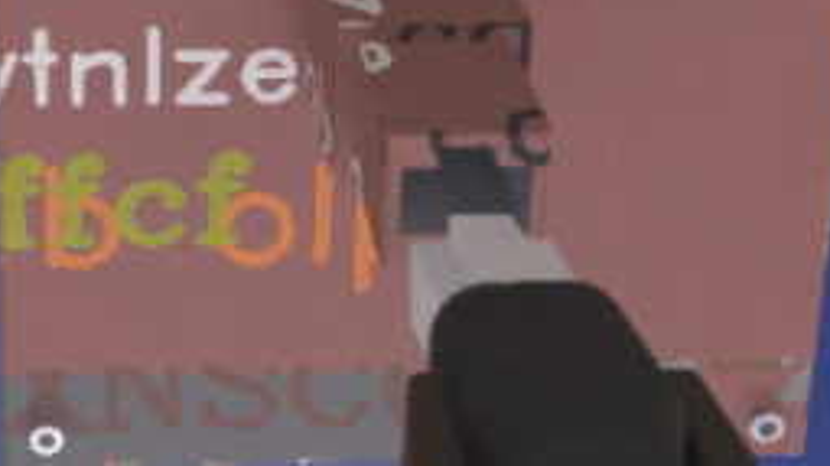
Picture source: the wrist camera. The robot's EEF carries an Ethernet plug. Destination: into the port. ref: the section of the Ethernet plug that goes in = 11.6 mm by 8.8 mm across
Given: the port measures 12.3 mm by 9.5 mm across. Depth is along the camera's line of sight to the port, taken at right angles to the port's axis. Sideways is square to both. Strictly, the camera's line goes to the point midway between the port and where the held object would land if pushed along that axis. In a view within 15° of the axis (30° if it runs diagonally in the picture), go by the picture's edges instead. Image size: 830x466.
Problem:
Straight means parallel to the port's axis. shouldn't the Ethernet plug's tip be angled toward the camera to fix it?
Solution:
yes

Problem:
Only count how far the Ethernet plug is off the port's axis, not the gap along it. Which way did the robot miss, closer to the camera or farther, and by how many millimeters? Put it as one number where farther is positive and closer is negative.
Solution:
-7 mm

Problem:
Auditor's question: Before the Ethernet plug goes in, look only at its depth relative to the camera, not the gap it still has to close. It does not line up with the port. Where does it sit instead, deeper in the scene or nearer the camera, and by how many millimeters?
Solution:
Nearer the camera, 7 mm

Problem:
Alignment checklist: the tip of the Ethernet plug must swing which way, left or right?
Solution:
right
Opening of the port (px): (465, 200)
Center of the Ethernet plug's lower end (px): (478, 277)
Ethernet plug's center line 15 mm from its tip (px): (526, 365)
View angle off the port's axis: 36 deg
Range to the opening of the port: 19.9 cm
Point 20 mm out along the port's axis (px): (517, 342)
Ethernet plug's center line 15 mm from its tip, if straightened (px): (522, 402)
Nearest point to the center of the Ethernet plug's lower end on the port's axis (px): (516, 339)
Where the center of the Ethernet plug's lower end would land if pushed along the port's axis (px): (431, 143)
